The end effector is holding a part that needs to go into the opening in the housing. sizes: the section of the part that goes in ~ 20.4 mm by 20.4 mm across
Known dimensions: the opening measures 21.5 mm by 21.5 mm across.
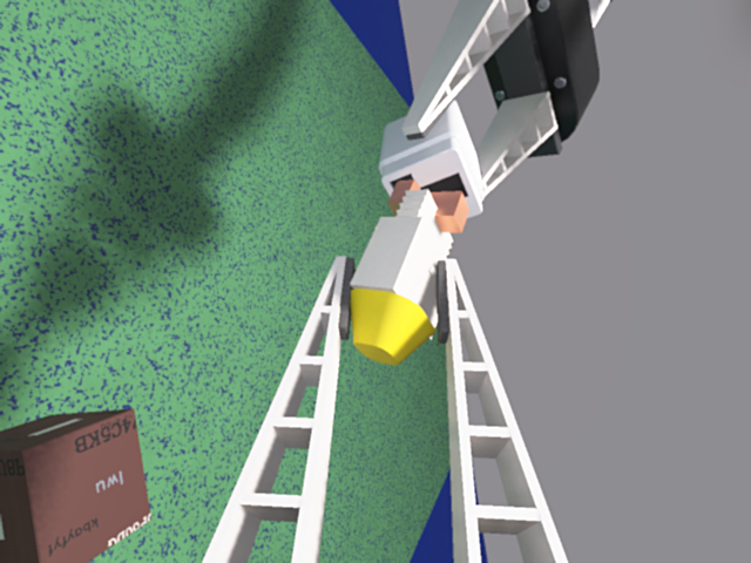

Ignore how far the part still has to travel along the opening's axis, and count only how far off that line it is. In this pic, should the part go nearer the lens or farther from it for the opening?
Farther
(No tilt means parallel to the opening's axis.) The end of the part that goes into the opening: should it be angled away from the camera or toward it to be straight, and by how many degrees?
Away from the camera, 17°
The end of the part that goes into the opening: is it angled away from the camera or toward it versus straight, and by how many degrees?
Toward the camera, 17°
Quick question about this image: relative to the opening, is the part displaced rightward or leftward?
It's displaced rightward.
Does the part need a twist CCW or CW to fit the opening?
It needs a 4° twist CCW.
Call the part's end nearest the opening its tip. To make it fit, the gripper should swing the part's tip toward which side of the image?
Left
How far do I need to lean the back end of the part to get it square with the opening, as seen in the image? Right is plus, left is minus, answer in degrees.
19°
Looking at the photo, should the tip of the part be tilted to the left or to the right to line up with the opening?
To the left.
